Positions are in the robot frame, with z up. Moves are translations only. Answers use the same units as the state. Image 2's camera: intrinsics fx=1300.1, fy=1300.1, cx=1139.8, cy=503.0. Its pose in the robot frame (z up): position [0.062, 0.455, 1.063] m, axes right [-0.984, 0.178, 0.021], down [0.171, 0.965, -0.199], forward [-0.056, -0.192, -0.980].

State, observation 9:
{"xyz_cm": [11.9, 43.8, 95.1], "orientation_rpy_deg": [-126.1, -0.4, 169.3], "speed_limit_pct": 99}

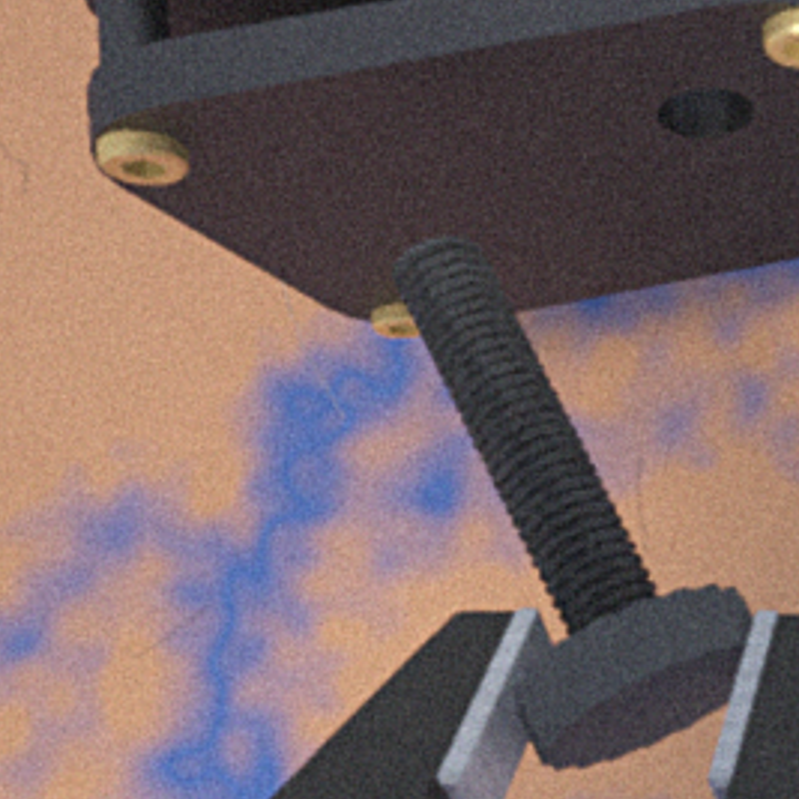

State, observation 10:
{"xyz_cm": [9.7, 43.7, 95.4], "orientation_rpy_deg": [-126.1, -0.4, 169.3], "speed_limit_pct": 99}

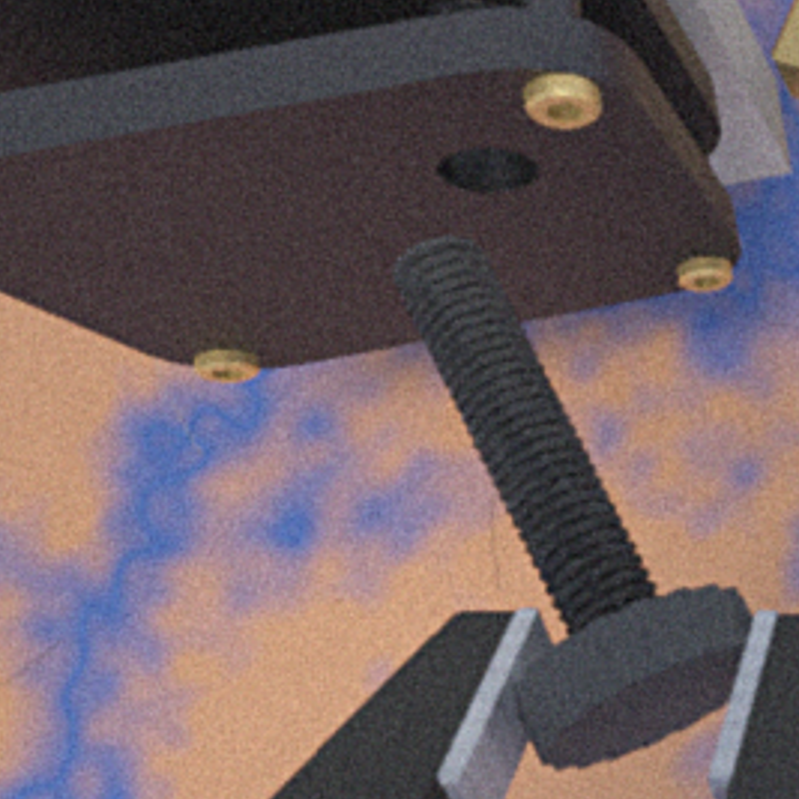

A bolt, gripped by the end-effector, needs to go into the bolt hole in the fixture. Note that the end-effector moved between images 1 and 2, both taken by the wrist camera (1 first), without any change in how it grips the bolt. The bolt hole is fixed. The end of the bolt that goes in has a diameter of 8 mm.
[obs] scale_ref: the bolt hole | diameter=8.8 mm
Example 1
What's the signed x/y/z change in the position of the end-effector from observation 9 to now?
[-2.2, -0.1, 0.3]
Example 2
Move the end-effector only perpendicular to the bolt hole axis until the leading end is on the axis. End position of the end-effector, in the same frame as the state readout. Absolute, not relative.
[9.4, 43.7, 94.8]
